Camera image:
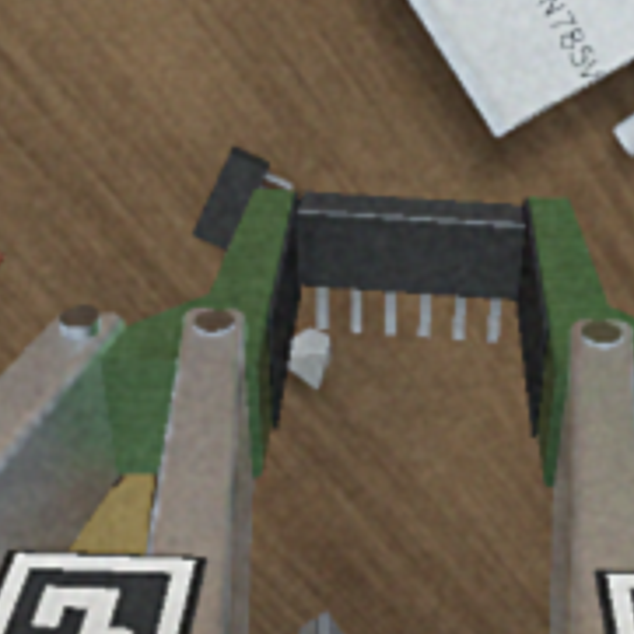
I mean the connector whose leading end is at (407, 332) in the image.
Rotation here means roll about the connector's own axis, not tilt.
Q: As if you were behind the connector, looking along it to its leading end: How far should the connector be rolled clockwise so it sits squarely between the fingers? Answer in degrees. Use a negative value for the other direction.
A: -4.0
